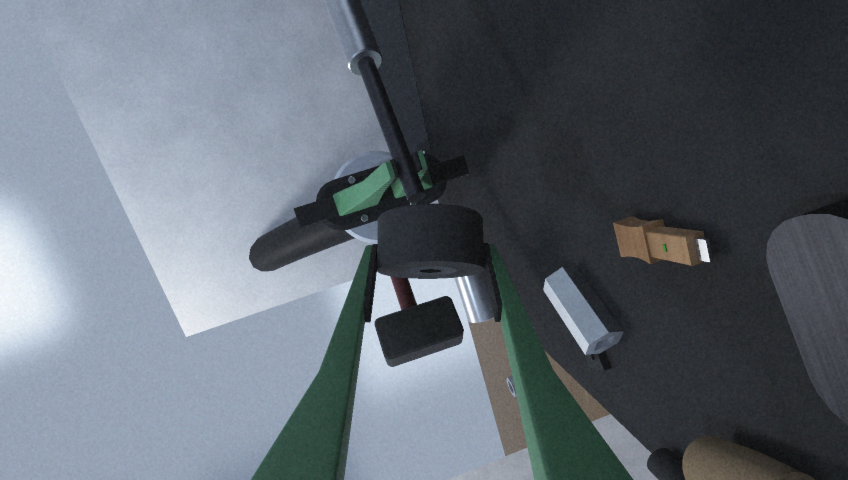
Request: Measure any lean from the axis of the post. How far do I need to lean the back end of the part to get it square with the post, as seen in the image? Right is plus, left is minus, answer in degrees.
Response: 19°
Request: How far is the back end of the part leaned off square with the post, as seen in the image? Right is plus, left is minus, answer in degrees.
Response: -19°
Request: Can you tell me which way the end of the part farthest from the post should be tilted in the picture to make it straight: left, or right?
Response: Right
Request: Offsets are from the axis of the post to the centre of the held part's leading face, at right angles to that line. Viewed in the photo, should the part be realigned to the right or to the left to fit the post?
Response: Left
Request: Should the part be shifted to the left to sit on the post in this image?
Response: Yes
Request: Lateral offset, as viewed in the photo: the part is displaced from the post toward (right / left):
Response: Right
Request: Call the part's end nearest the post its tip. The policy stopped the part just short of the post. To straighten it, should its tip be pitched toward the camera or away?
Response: Its tip should be pitched away from the camera.
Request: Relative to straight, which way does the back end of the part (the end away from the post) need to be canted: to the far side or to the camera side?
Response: Camera side
